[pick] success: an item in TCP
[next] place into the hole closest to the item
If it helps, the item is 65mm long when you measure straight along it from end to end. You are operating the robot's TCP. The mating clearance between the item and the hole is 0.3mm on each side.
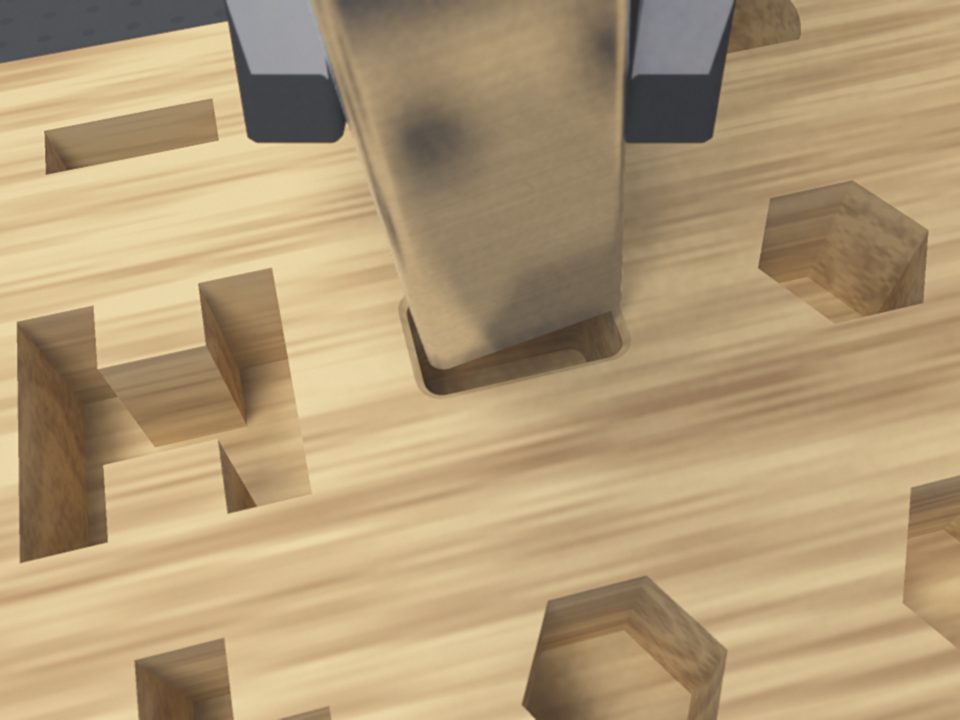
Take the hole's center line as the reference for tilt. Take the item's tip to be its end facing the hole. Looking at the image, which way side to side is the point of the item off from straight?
Right
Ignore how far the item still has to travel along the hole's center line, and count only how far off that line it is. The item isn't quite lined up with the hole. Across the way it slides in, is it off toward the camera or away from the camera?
away
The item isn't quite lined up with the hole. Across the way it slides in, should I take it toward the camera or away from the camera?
toward
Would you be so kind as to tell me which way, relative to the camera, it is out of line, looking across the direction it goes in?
Away from the camera
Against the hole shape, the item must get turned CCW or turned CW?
CW
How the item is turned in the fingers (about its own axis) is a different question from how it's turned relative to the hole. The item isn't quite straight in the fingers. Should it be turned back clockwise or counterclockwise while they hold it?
It should be turned back clockwise, 19 degrees.
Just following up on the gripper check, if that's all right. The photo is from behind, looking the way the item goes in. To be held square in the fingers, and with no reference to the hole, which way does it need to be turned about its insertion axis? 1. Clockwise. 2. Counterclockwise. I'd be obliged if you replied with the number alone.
1
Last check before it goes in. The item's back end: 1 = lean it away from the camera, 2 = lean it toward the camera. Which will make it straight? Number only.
1
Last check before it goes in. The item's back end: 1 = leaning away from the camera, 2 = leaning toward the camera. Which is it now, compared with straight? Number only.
2
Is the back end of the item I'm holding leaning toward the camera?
Yes.
